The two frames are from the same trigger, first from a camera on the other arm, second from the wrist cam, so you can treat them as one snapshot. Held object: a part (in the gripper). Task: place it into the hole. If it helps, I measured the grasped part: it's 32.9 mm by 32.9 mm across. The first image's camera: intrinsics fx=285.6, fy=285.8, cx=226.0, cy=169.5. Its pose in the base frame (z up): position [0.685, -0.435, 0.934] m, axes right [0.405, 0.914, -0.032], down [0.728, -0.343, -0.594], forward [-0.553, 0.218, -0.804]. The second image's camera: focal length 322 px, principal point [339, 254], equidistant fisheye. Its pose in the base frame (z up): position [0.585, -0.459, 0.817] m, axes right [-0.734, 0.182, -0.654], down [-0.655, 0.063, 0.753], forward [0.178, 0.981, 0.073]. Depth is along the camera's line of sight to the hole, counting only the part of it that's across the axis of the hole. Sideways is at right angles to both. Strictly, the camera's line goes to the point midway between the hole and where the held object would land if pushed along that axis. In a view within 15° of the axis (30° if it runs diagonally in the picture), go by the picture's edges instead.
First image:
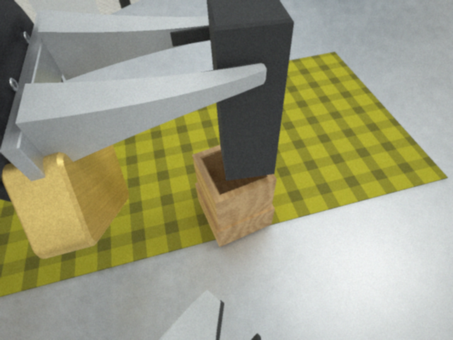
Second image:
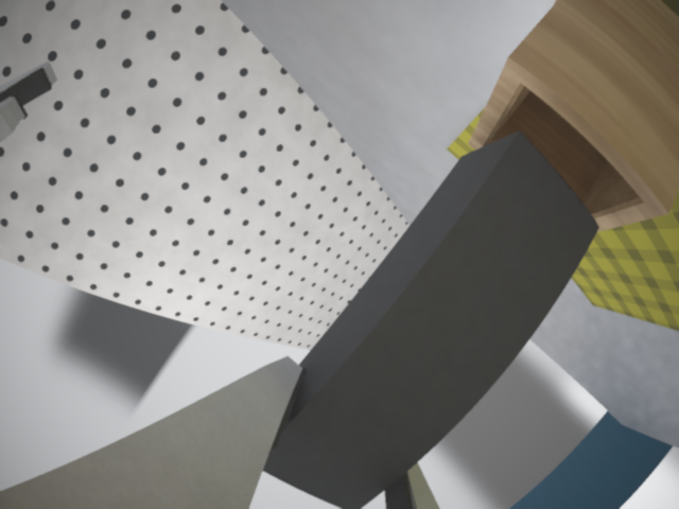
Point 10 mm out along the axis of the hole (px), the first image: [232, 157]
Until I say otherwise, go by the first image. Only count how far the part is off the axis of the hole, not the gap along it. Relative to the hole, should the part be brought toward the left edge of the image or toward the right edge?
It should be brought toward the left edge.
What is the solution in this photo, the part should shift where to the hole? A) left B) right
A
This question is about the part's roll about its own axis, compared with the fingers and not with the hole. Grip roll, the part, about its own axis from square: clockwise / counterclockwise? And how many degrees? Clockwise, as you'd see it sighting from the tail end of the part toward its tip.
Clockwise, 6.5 degrees
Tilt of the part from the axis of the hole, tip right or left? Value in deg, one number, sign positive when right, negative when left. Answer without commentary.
+1.1
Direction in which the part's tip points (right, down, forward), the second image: [0.61, -0.79, -0.07]
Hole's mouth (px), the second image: [552, 167]
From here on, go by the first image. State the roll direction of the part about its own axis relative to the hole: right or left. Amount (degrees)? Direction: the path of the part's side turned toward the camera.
Left, 16.0 degrees
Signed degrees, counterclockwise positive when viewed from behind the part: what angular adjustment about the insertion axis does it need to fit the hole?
+16.0
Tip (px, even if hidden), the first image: [246, 160]
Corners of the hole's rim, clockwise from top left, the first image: [201, 157], [244, 142], [265, 176], [220, 194]
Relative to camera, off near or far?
Far
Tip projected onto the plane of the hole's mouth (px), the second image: [534, 175]
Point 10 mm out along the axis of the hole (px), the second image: [533, 195]
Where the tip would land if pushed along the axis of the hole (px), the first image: [245, 163]
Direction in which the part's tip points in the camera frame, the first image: [0.05, 0.63, 0.77]
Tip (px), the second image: [528, 183]
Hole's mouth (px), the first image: [232, 166]
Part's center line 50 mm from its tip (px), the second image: [421, 331]
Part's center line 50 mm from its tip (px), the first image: [246, 102]
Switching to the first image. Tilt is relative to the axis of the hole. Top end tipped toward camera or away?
away
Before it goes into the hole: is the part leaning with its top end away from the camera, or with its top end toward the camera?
away
